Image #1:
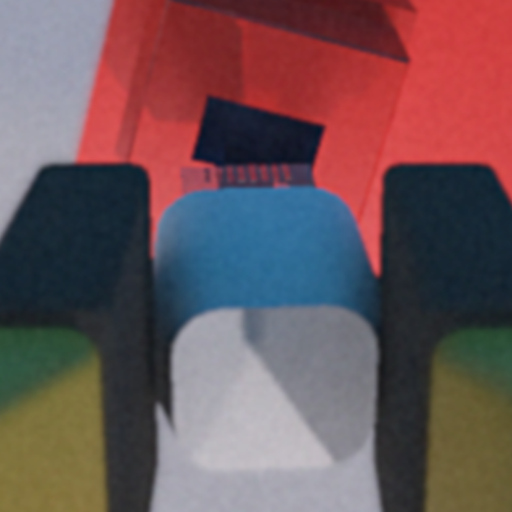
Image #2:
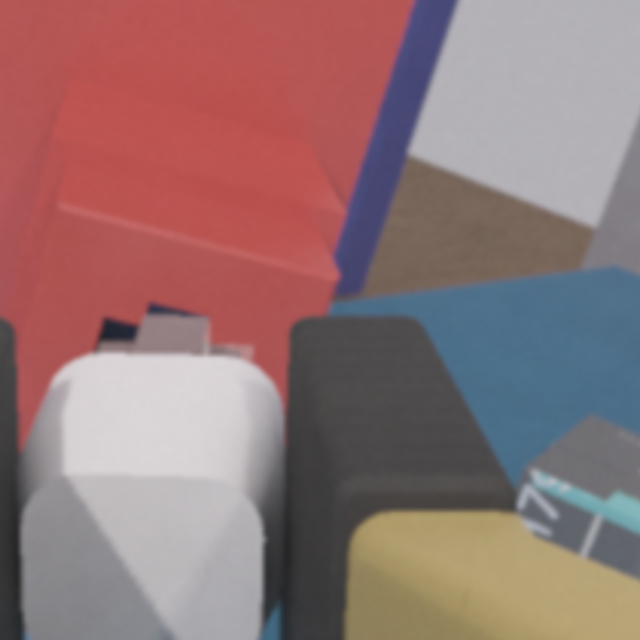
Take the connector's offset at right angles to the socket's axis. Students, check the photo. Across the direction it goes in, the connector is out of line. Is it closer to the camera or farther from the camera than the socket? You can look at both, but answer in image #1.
Farther
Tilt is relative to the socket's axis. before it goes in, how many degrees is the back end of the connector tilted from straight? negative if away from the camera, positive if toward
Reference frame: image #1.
-2°
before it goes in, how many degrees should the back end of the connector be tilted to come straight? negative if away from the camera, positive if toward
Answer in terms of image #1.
+2°
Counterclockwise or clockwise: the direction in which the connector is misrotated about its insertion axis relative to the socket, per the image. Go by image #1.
counterclockwise
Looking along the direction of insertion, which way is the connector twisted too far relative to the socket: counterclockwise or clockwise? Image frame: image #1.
counterclockwise
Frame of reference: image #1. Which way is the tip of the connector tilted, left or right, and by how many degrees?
Left, 4 degrees
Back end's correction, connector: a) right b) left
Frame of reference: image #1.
b
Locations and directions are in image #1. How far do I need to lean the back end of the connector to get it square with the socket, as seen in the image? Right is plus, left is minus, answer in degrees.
-4°
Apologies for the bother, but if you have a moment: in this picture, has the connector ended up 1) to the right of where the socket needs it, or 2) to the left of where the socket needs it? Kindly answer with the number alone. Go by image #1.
2
